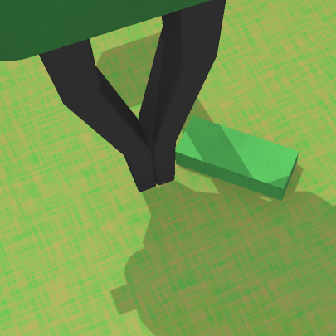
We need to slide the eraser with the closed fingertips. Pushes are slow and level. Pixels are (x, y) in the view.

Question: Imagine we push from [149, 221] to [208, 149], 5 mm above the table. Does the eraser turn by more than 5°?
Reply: Yes.

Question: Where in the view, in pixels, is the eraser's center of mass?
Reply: [236, 157]

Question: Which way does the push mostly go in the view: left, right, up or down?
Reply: up
